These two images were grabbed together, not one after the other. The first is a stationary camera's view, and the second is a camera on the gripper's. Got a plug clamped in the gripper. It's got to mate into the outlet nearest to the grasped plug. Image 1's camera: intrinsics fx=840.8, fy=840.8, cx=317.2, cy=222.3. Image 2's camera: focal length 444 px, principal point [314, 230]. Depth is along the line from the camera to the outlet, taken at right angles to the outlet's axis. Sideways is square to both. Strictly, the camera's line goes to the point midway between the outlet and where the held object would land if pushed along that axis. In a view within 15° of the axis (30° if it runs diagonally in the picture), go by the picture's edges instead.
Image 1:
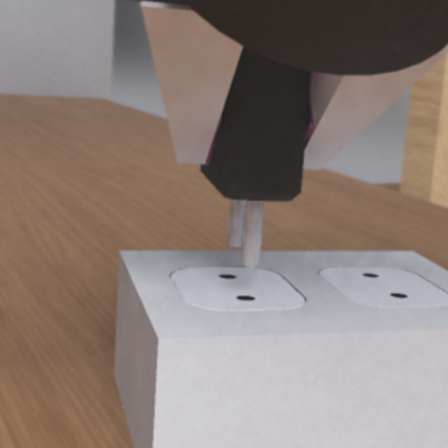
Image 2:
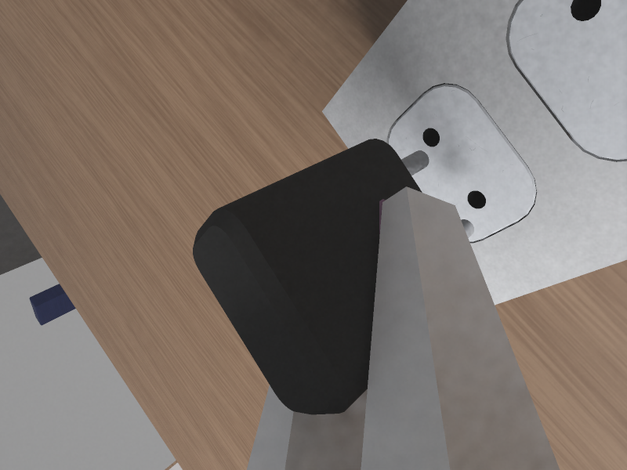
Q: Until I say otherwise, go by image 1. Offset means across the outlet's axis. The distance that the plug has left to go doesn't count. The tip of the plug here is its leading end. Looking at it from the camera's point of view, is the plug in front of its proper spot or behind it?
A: front
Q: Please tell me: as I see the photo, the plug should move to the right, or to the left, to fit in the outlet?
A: To the left
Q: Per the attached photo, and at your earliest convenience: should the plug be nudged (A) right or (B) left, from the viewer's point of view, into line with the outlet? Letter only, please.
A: B
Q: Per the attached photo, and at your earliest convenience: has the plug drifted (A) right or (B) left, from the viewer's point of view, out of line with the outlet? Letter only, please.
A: A
